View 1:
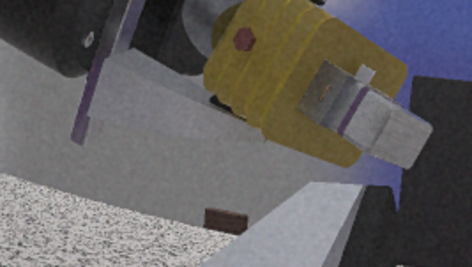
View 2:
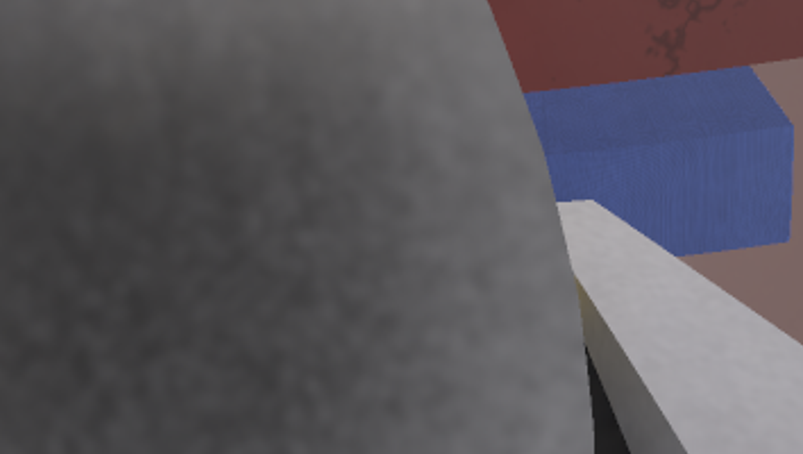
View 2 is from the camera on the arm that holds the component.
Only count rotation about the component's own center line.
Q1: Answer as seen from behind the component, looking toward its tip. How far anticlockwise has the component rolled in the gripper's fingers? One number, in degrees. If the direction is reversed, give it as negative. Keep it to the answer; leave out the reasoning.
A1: 13
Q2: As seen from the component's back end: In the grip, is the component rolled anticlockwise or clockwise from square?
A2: anticlockwise
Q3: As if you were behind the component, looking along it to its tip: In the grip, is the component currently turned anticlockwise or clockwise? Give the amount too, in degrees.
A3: anticlockwise, 13°
